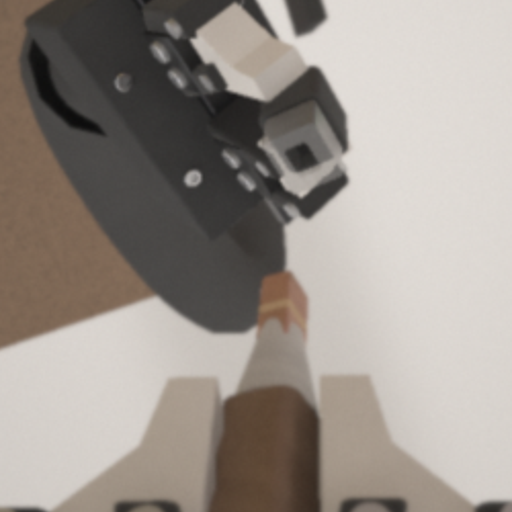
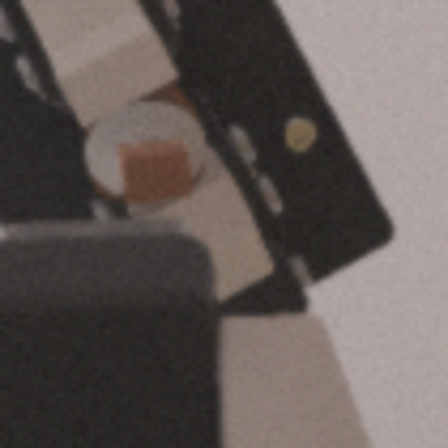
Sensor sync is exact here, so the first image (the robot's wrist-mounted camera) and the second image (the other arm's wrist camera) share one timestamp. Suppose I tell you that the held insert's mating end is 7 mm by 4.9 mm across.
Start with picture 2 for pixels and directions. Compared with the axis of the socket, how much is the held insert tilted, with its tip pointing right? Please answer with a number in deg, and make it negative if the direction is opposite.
4
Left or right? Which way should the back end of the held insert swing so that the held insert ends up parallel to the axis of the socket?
Right
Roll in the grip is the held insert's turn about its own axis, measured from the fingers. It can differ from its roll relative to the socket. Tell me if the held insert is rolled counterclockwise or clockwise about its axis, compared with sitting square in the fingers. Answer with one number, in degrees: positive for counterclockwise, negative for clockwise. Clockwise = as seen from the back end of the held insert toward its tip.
22
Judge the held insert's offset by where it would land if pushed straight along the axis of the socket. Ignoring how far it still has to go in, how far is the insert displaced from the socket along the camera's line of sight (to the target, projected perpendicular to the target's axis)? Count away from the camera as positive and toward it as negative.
-0.7 mm
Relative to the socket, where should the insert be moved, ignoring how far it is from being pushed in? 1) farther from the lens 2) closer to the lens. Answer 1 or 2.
1
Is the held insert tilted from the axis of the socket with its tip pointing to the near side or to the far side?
Near side
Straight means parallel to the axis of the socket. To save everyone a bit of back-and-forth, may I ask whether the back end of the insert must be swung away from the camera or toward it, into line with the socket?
Toward
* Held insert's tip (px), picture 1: (286, 287)
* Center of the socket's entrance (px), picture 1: (302, 160)
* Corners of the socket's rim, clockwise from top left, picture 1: (283, 151), (306, 141), (322, 168), (300, 178)
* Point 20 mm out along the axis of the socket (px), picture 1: (300, 220)
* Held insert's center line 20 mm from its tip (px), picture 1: (276, 405)
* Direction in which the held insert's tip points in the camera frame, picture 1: [0.04, -0.59, 0.81]
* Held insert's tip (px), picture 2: (157, 177)
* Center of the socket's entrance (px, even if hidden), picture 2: (99, 300)
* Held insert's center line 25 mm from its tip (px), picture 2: (144, 145)
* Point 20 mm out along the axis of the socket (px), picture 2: (112, 231)
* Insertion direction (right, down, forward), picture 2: [0.00, -0.01, -1.00]
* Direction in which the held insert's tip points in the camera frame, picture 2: [0.08, -0.08, -0.99]
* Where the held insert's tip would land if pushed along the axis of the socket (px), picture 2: (148, 297)
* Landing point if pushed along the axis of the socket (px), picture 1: (294, 146)
